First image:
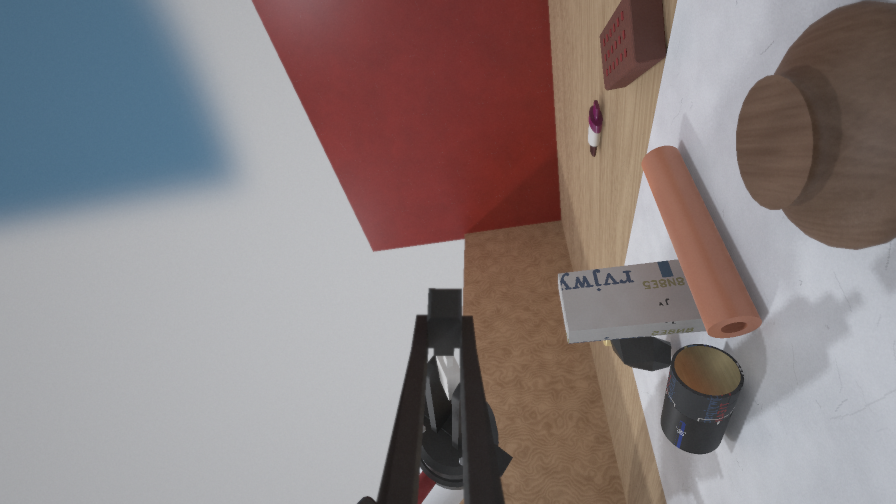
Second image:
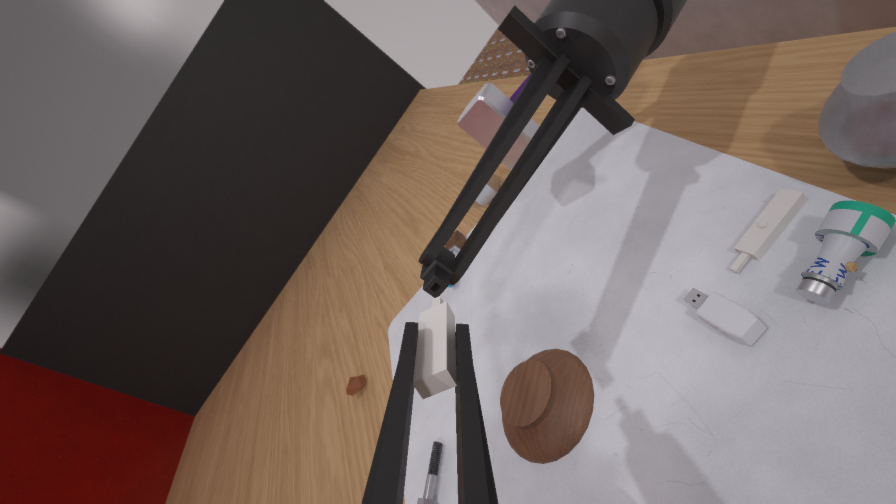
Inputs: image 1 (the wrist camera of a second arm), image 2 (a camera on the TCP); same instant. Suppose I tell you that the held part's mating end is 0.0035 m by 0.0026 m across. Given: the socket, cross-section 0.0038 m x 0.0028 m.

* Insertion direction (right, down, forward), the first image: [0.03, -0.54, -0.84]
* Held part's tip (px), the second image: [437, 300]
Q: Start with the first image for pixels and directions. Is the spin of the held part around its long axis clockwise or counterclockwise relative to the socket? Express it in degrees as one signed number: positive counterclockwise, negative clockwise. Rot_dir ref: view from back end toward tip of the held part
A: -25
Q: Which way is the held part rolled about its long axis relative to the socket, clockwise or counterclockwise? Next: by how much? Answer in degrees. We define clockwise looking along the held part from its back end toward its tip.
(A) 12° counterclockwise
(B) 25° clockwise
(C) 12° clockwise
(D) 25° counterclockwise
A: B
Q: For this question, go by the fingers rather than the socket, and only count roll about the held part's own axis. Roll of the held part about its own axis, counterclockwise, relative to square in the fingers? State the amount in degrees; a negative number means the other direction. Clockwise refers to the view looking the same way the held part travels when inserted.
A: 29
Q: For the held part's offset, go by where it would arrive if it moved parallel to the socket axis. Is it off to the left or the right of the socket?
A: right
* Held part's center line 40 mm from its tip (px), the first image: [450, 382]
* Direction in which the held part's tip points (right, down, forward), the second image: [-0.02, -0.39, 0.92]
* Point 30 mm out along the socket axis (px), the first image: [443, 370]
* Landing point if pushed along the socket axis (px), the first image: [448, 346]
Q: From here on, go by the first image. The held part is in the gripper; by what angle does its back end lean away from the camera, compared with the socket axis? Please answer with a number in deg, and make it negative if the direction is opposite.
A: 1
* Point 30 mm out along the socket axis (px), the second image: [431, 326]
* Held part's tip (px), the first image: [447, 354]
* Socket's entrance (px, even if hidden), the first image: [444, 345]
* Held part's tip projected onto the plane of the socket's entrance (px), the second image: [438, 289]
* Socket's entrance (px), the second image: [435, 287]
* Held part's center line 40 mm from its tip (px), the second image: [435, 366]
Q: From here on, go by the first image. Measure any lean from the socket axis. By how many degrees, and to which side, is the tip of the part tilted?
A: 2° to the left
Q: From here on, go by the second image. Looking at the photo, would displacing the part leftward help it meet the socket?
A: Yes
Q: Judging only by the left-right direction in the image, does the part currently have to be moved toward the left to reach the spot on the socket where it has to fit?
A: Yes
